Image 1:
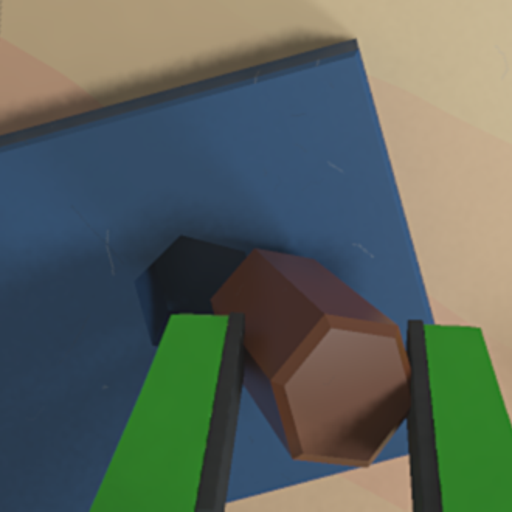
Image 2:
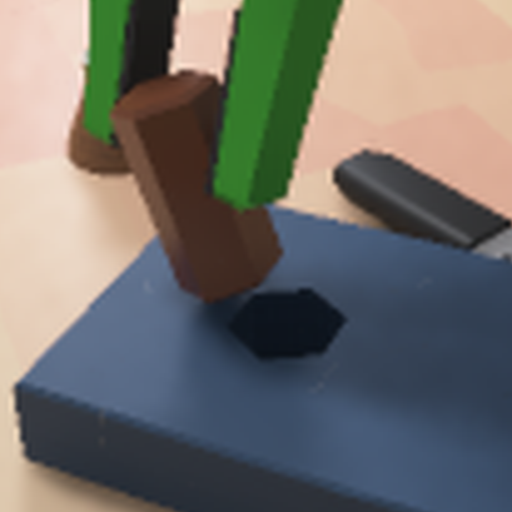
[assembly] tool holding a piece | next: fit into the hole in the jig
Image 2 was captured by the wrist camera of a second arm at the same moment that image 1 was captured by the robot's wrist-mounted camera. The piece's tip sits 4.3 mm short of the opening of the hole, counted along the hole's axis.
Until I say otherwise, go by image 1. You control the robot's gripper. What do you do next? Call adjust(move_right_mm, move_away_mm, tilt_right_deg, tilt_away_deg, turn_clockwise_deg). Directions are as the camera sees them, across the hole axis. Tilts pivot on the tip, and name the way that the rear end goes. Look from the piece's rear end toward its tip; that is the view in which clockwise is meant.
adjust(-10.1, 3.3, -17, 10, 0)
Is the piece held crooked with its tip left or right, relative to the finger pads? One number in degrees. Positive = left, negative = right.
+19
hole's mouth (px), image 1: (198, 298)
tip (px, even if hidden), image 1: (269, 307)
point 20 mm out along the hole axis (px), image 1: (175, 358)
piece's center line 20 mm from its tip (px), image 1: (312, 353)
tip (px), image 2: (234, 277)
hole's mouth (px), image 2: (286, 323)
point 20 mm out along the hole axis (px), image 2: (284, 217)
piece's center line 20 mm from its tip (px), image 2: (191, 167)
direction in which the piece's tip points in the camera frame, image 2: [0.32, 0.90, 0.30]
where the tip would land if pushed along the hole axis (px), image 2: (235, 298)
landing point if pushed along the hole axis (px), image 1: (271, 295)
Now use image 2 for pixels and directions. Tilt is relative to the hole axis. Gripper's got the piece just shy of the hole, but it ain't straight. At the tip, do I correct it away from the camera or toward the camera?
Away
